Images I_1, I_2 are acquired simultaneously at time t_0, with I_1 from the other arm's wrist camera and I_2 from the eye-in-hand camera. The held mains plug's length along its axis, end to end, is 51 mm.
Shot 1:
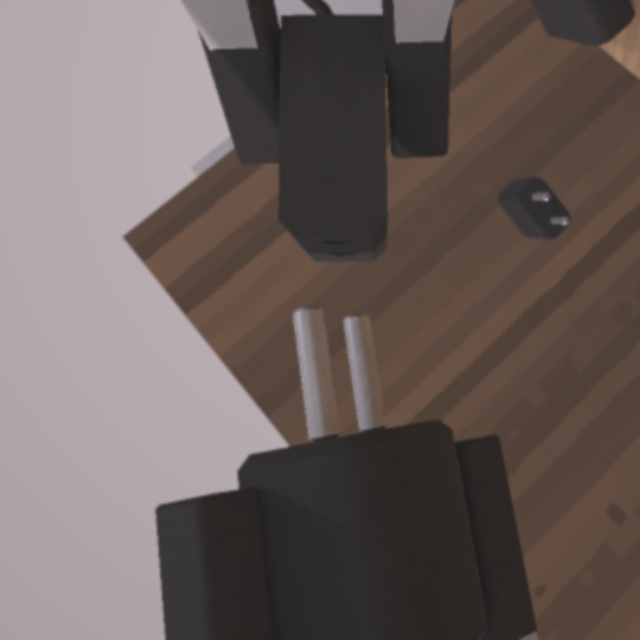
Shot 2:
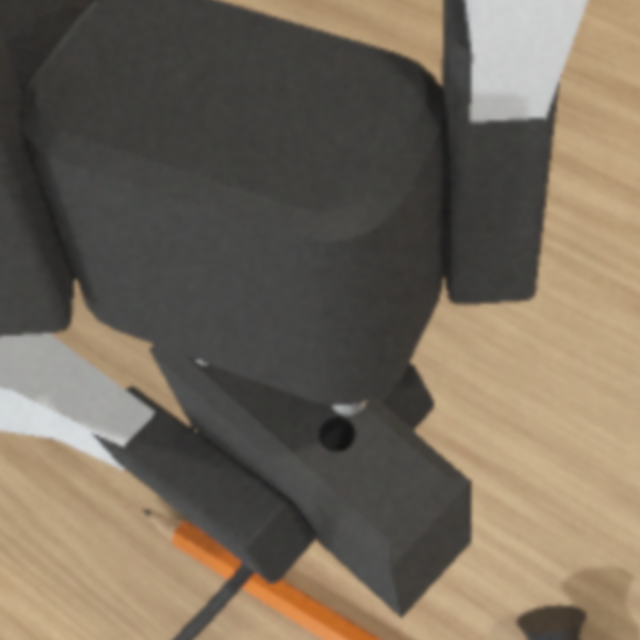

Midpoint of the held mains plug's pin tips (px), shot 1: (333, 312)
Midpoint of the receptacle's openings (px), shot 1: (340, 248)
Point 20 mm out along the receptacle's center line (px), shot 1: (340, 379)
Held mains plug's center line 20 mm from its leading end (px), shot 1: (352, 444)
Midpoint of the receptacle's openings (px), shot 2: (284, 388)
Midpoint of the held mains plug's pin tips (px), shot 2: (278, 376)
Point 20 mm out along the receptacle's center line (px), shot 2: (263, 327)
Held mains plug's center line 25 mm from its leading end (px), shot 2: (258, 256)
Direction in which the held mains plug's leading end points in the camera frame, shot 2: [0.00, 0.56, 0.83]
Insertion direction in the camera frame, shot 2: [0.03, 0.41, 0.91]
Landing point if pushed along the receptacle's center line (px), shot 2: (287, 403)
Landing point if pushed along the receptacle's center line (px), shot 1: (332, 249)
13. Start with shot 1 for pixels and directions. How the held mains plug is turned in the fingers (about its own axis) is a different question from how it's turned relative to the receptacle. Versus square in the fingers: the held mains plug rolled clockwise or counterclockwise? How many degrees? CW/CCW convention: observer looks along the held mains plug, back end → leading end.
27° clockwise
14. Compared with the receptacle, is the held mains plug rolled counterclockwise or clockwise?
Counterclockwise
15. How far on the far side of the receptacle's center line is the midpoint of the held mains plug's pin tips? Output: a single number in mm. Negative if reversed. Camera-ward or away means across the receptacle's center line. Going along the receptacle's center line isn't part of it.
1.9
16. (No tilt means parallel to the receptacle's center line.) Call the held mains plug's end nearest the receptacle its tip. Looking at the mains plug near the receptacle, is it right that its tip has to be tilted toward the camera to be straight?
Yes
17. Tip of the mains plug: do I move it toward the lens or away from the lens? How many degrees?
Toward the lens, 6°
